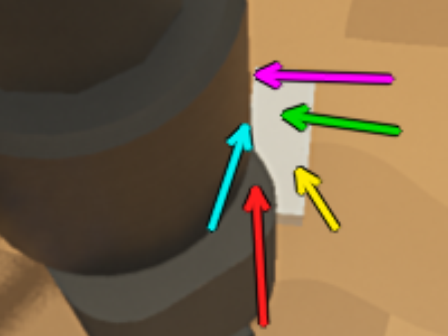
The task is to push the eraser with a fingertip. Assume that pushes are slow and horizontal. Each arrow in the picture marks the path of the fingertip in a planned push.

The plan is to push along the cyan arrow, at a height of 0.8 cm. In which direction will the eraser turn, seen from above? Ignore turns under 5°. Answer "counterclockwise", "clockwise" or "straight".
straight
